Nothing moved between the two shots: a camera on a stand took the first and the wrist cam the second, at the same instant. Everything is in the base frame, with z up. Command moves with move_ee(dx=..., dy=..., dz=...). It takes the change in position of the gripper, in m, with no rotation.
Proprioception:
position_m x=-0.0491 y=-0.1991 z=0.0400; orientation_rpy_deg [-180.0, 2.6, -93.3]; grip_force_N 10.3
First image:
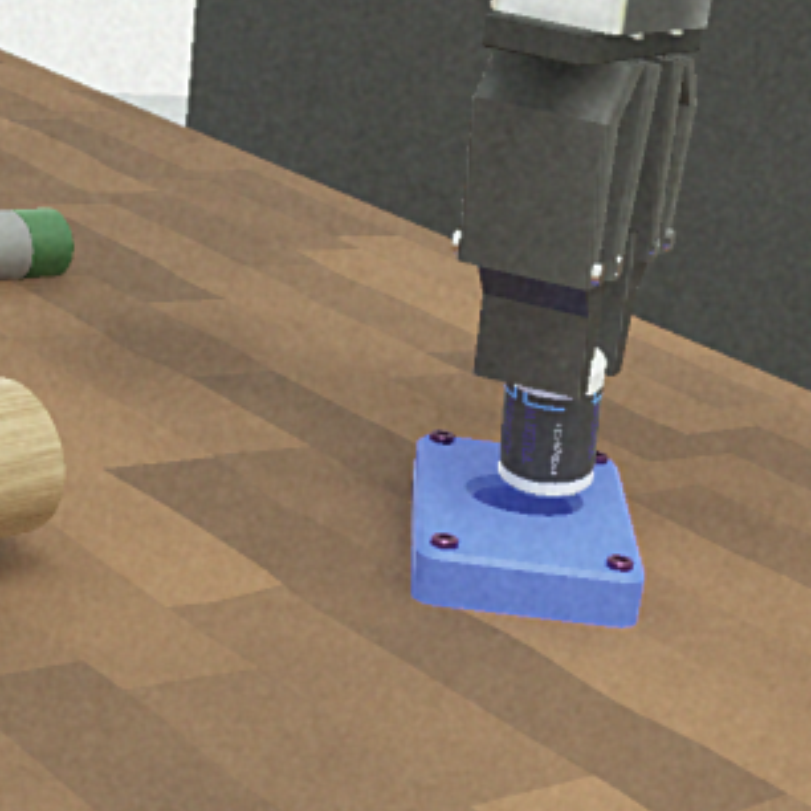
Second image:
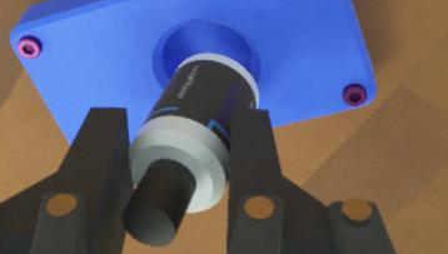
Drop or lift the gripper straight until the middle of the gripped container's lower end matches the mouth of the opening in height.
move_ee(dx=0.0000, dy=0.0000, dz=-0.0035)

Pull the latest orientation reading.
[-180.0, 2.6, -93.3]
